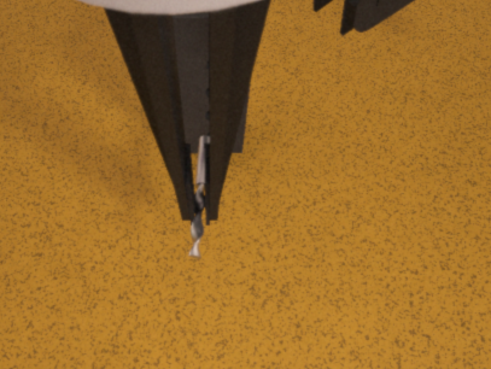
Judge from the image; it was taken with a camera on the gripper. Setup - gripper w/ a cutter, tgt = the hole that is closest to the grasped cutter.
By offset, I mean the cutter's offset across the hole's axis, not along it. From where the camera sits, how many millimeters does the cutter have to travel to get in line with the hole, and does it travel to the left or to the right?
3.7 mm, to the right
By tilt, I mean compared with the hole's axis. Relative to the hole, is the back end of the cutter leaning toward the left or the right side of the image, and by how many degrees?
Toward the left side, 4 degrees
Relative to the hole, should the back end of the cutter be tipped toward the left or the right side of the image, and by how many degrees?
Toward the right side, 4 degrees
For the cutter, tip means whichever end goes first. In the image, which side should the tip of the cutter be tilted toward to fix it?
Left
